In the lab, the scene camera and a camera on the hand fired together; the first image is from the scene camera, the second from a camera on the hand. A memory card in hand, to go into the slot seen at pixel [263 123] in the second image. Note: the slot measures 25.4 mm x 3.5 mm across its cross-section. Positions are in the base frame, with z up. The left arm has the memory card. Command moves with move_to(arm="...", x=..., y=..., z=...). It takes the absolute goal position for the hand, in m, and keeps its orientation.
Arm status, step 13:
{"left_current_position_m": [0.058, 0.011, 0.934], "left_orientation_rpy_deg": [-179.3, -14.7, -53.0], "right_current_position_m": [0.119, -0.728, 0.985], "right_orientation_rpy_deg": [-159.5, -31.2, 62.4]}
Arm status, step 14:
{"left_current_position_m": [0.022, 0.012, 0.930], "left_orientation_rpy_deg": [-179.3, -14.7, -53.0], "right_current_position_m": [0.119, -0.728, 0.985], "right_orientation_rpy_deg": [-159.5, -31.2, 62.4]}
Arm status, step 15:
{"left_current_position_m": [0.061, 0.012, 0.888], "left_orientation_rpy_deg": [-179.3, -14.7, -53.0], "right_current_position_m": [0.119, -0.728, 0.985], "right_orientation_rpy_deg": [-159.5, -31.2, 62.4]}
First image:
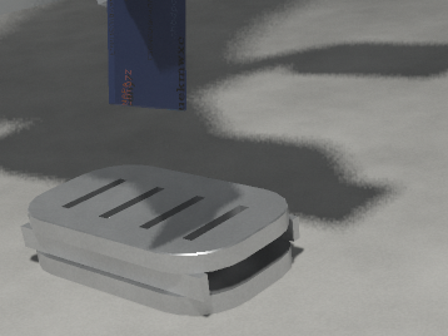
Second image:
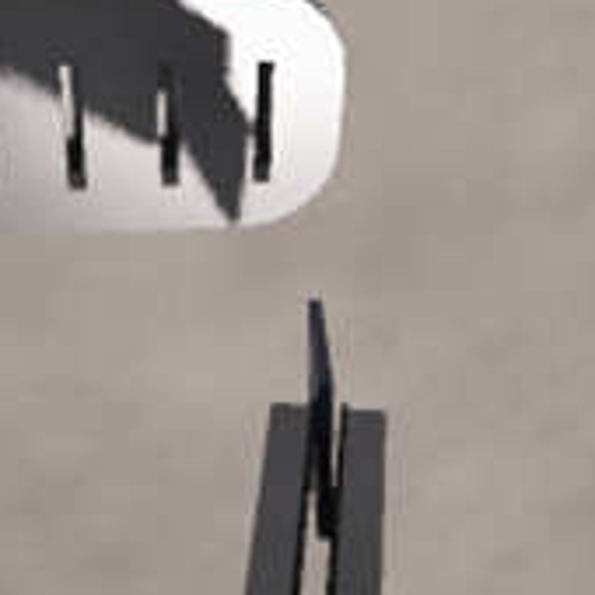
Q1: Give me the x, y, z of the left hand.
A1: [0.061, 0.012, 0.888]

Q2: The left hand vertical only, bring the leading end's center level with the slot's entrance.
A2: move_to(arm="left", x=0.061, y=0.012, z=0.848)
